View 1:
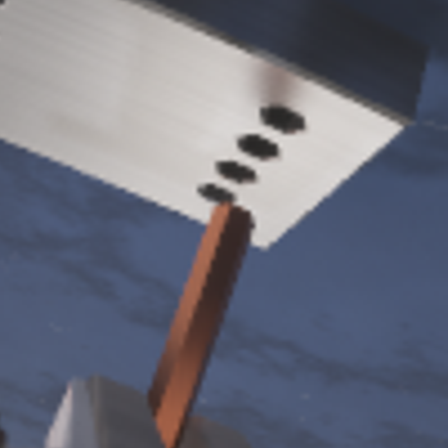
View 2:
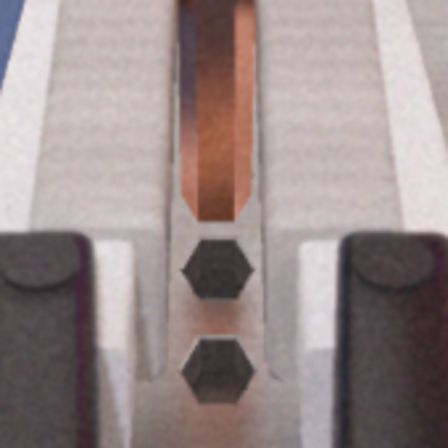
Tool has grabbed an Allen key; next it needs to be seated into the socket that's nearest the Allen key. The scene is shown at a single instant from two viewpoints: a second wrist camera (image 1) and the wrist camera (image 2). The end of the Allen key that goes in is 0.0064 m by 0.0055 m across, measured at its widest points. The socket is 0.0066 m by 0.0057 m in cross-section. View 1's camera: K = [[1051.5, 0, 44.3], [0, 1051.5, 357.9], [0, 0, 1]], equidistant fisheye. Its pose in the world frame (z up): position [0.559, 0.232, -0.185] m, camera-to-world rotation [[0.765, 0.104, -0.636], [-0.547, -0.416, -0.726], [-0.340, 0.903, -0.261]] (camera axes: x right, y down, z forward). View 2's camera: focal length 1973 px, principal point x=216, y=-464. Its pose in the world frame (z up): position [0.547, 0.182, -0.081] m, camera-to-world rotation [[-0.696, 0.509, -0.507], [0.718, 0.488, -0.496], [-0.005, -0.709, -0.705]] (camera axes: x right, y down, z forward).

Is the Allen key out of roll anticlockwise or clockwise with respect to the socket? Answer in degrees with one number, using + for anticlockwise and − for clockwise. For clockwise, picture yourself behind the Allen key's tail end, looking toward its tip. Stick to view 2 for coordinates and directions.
0
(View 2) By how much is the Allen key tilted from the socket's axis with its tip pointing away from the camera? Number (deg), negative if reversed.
-3
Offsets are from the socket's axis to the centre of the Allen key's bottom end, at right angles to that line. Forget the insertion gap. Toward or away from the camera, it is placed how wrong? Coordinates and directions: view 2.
Too far away from the camera
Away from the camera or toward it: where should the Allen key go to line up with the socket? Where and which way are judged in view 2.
Toward it
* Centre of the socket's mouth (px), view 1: x=258, y=147
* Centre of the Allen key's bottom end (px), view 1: x=235, y=212
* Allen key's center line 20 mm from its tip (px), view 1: x=190, y=343
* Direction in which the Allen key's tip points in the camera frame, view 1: [0.35, -0.91, 0.22]
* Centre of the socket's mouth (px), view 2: x=217, y=268
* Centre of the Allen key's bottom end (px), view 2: x=216, y=196
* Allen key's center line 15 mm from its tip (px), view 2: x=216, y=106
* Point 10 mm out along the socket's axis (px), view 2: x=217, y=218
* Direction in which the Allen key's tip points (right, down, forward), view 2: [0.00, 0.74, 0.67]
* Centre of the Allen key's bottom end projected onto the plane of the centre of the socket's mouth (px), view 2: x=216, y=246
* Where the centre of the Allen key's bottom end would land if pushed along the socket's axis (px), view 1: x=254, y=154
